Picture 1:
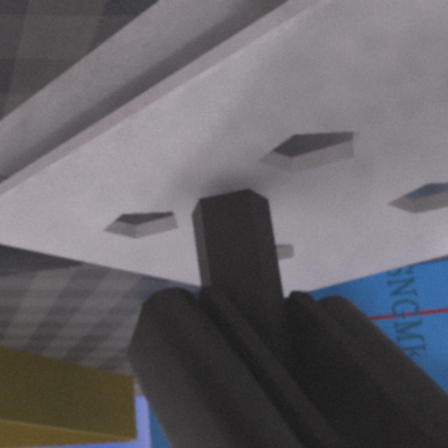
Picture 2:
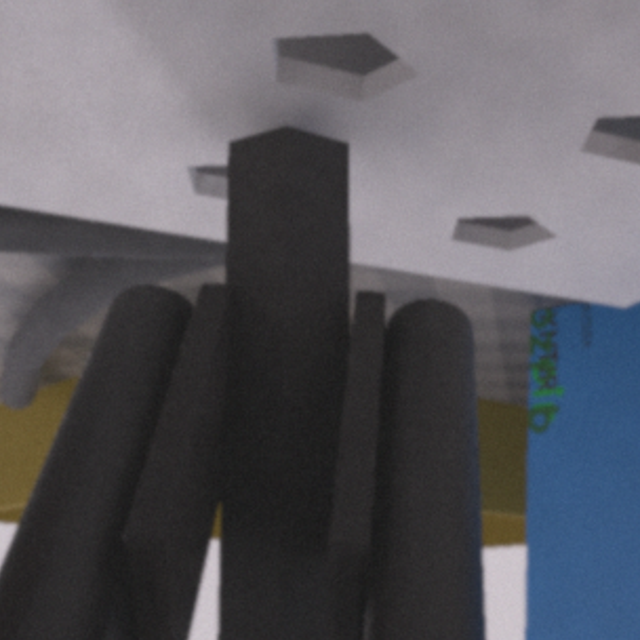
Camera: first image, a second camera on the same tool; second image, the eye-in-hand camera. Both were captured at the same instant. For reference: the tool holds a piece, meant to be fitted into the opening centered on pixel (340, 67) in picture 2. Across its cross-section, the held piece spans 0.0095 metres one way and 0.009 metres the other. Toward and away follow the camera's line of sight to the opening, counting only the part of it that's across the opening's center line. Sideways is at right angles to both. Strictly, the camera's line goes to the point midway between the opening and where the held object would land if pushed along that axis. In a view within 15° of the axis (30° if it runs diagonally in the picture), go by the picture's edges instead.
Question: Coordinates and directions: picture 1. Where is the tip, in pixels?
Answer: (227, 203)
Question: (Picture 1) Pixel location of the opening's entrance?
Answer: (310, 152)
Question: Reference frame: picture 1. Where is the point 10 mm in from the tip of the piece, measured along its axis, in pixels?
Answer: (238, 277)
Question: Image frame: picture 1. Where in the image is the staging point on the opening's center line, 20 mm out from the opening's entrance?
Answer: (332, 317)
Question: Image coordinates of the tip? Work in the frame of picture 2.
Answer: (290, 149)
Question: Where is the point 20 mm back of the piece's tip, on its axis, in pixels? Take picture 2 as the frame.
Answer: (288, 394)
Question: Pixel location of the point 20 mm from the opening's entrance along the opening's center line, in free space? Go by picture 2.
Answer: (323, 333)
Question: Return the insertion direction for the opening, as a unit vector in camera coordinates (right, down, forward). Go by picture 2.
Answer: [0.02, -0.97, 0.26]
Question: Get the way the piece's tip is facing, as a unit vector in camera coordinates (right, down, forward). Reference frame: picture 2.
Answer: [-0.04, -0.97, 0.23]
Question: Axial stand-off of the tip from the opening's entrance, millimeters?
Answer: 2 mm
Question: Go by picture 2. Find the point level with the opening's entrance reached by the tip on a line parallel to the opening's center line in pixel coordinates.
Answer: (292, 126)
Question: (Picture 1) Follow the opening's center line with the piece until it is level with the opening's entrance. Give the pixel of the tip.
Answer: (226, 188)
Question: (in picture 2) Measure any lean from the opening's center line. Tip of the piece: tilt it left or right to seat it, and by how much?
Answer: Right by 3°
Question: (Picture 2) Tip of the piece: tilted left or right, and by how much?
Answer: Left by 3°
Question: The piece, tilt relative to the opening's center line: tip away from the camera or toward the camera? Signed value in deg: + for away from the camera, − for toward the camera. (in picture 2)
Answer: -1
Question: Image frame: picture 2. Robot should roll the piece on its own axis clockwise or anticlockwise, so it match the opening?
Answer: clockwise
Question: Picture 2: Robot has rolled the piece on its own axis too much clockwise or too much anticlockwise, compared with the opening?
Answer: anticlockwise
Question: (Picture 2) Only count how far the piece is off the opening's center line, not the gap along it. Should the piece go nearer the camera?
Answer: Yes
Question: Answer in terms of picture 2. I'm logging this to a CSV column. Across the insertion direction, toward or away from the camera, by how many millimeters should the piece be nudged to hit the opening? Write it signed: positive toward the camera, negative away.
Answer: 11
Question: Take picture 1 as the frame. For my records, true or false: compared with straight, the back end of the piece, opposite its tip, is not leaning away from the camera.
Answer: False
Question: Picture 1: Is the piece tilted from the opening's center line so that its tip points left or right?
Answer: left
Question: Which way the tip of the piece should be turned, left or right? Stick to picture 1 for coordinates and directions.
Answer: It should be turned to the right.
